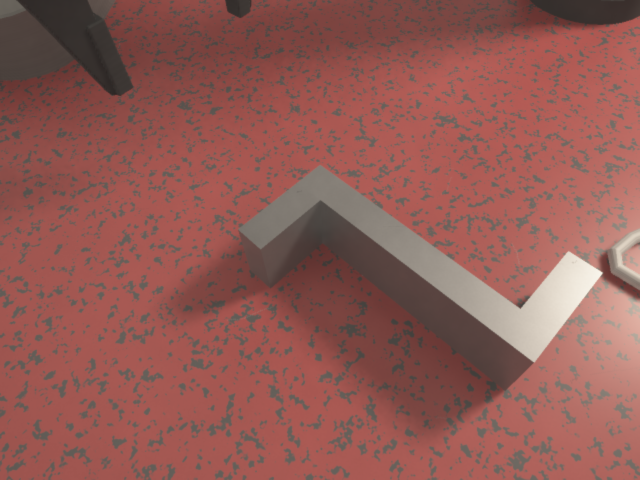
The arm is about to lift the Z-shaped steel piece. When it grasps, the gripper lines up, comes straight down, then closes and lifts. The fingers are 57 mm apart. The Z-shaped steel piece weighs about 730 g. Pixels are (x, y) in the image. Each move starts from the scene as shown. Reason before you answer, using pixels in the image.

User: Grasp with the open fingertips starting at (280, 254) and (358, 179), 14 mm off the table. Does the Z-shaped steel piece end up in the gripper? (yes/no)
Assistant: Way in: a finger hits the Z-shaped steel piece at (268, 224).
Answer: no

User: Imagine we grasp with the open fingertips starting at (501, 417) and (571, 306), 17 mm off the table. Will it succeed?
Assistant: Way in: a finger hits the Z-shaped steel piece at (581, 280).
Answer: No

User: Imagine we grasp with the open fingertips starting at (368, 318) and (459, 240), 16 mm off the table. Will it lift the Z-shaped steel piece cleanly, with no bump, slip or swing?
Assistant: Way in: clear.
The fingers overlap it by 19 mm from their tips.
Width at the pads: 14 mm
Once gripped, the pads press on it about 5° from head-on.
Weight: about 730 g
Center of mass: (407, 271), 4 mm horizontally from the middle of where it's gripped
The pads can hold that.
Answer: Yes

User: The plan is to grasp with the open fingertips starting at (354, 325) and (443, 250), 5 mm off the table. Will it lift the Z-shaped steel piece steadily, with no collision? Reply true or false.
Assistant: Way in: clear.
The fingers overlap it by 29 mm from their tips.
Width at the pads: 15 mm
Once gripped, the pads press on it about 5° from head-on.
Weight: about 730 g
Center of mass: (407, 271), 0 mm horizontally from the middle of where it's gripped
The pads can hold that.
Answer: true
